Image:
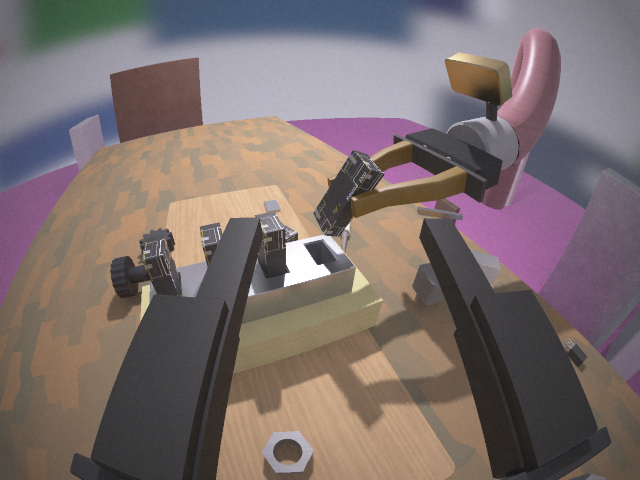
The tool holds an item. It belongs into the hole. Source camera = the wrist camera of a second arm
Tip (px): (325, 225)
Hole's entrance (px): (320, 251)
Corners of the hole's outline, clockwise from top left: (304, 244), (322, 240), (337, 259), (318, 264)
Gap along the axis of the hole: 20.9 mm
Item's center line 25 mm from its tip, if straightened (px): (327, 200)
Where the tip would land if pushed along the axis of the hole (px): (324, 243)
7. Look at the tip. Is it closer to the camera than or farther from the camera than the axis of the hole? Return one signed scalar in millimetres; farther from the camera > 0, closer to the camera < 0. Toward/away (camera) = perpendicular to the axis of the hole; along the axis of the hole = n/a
+12.8
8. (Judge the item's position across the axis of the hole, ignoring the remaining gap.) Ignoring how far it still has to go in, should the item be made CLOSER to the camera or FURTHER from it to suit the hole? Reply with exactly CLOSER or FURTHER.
CLOSER
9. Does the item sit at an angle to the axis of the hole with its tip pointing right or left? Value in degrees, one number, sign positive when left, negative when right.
+25
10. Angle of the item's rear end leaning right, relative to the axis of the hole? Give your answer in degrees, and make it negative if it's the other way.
+25
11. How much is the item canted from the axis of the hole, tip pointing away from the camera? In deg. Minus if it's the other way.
+3
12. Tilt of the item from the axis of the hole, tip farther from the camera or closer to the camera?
Farther
